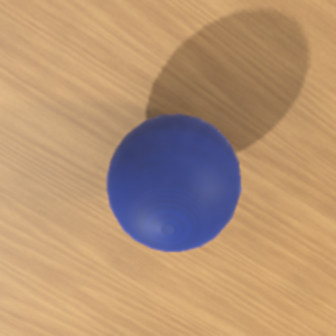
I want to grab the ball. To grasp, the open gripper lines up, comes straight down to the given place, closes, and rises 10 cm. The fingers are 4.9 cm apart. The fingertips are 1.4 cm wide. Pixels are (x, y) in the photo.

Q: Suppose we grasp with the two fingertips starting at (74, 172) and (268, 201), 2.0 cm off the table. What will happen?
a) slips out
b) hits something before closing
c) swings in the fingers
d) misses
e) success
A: e
